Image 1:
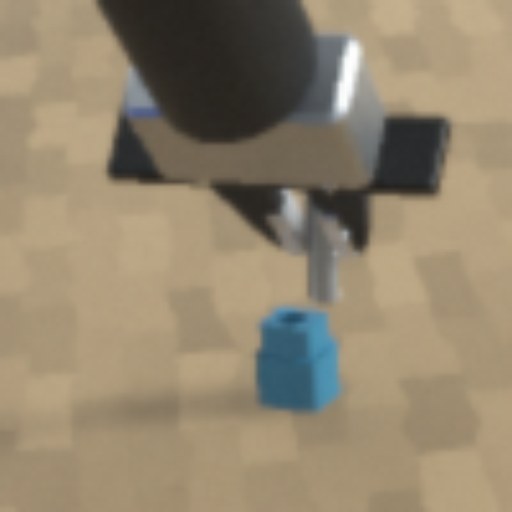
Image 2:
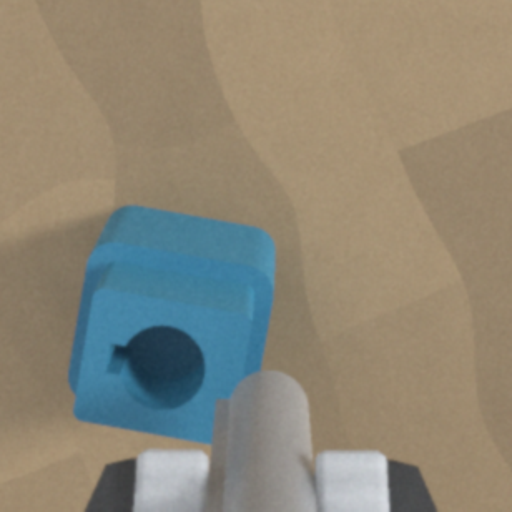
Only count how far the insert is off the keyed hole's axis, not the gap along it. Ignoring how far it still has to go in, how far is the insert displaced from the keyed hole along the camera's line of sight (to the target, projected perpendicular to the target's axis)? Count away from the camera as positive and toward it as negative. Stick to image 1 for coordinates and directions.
-4.6 mm
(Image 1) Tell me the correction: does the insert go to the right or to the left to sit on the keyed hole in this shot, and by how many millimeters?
To the left, 9.5 millimeters
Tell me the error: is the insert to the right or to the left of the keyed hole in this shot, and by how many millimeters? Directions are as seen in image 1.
To the right, 9.5 millimeters
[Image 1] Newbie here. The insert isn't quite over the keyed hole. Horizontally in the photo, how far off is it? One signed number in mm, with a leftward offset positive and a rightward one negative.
-9.5 mm
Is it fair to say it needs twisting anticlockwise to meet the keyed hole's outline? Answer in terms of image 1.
No
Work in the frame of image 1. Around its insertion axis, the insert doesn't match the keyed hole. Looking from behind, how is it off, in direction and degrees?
Counter-clockwise by 10°
